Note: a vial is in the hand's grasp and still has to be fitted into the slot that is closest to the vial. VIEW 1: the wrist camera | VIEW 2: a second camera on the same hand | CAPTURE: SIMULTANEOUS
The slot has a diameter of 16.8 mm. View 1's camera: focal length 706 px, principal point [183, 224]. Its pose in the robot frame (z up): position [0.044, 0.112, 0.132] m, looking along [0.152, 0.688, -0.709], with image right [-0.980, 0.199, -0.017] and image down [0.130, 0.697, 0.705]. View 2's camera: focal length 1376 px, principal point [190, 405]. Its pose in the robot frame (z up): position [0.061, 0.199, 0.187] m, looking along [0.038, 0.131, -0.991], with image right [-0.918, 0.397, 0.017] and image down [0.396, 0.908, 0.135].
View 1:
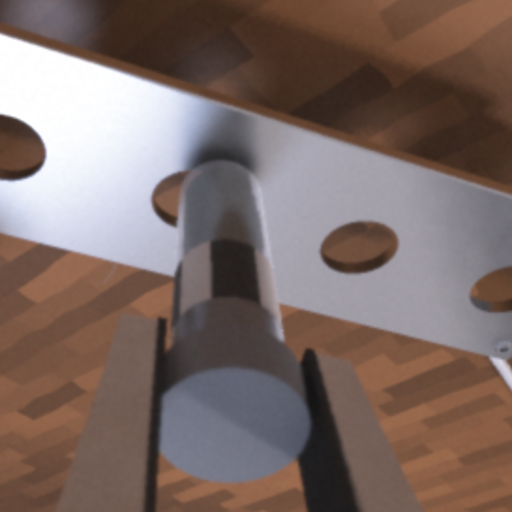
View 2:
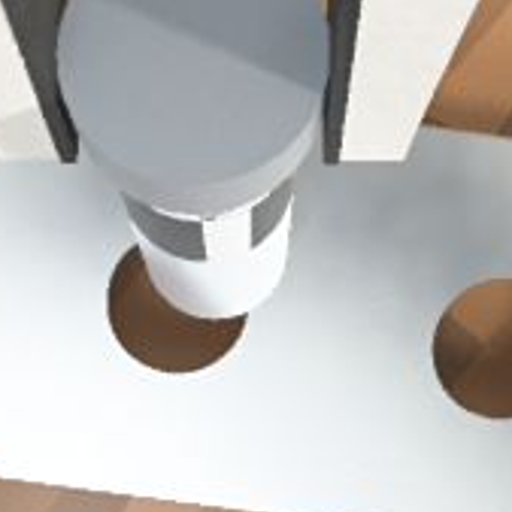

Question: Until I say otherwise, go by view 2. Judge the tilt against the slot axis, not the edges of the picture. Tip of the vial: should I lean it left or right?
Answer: Left.

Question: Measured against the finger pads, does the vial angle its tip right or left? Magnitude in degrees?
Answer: left, 1 degree

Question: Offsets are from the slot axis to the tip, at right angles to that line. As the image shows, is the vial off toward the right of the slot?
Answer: Yes

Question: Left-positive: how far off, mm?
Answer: -4.3 mm

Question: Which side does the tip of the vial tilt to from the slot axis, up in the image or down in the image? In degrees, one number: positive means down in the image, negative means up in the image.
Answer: 15

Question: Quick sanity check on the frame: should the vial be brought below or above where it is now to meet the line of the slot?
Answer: Below

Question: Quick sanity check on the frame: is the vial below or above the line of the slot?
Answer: Above
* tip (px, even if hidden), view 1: [220, 195]
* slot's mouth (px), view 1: [192, 201]
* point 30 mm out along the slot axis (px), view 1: [190, 319]
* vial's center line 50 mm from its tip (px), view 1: [228, 368]
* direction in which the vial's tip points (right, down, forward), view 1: [0.02, -0.50, 0.87]
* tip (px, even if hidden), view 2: [215, 251]
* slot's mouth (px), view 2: [177, 302]
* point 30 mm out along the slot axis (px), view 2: [179, 322]
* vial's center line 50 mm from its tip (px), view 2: [198, 103]
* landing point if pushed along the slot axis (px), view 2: [214, 250]
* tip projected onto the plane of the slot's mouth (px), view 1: [219, 183]
